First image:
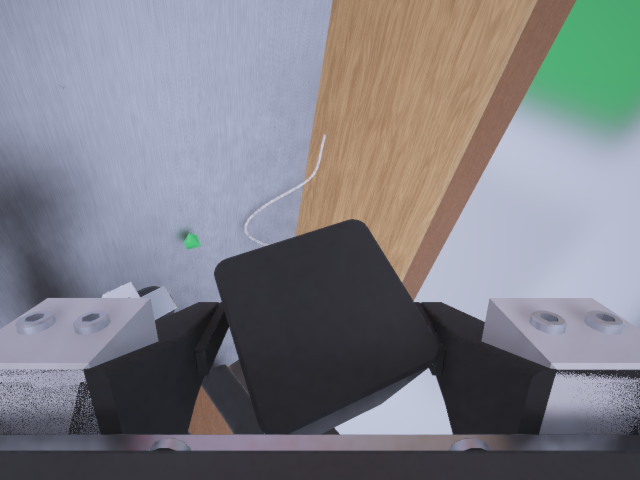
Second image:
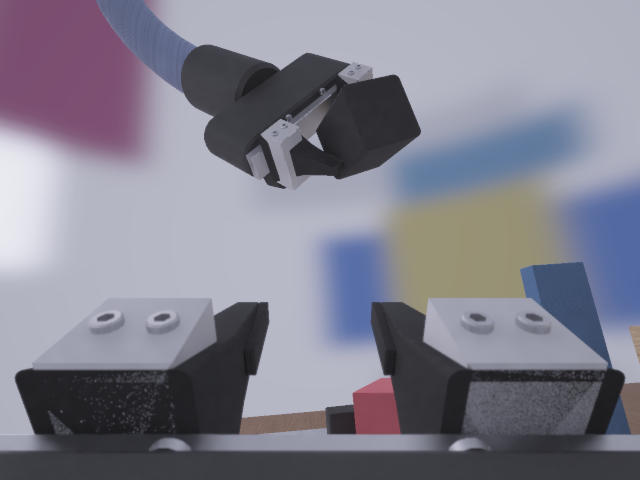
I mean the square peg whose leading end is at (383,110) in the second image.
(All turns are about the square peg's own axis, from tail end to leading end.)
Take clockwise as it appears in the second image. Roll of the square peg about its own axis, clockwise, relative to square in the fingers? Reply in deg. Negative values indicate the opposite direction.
24
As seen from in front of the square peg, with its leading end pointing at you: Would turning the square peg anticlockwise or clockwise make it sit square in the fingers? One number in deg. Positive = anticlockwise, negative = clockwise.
24
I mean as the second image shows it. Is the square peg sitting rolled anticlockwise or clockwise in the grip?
Clockwise
